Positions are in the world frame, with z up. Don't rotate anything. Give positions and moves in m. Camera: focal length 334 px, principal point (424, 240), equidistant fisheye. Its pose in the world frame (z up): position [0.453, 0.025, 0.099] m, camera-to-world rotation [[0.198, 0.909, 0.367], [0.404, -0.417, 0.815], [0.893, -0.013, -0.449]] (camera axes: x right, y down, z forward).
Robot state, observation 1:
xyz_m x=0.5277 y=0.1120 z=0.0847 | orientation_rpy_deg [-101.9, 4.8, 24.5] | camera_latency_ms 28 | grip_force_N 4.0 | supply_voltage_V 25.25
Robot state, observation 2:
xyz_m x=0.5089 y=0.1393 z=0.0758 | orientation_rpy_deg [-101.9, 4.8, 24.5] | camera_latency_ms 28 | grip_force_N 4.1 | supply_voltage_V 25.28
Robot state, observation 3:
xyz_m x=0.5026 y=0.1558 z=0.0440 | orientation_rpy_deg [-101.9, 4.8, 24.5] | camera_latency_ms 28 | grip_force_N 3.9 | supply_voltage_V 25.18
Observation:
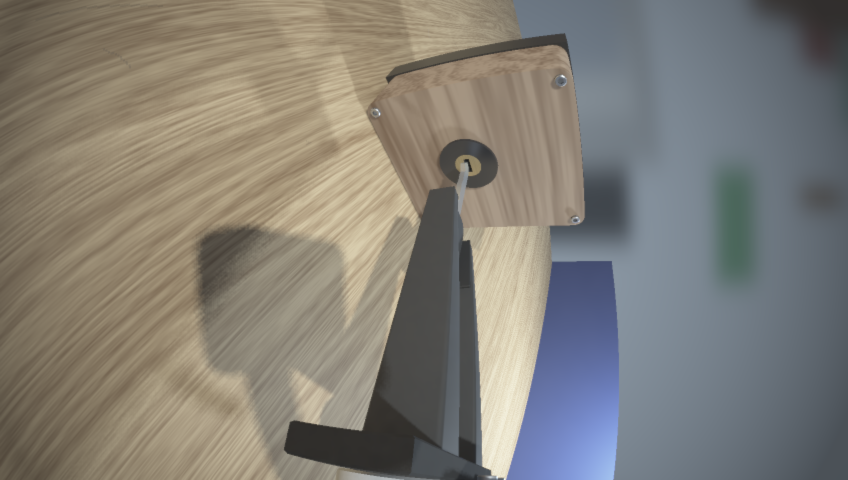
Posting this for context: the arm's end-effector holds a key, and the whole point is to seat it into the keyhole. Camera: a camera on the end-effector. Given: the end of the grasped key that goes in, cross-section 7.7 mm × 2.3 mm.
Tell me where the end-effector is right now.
x=0.5026 y=0.1558 z=0.0440
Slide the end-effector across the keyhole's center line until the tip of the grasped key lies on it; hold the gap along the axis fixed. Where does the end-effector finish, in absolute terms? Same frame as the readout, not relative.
x=0.5065 y=0.1576 z=0.0433
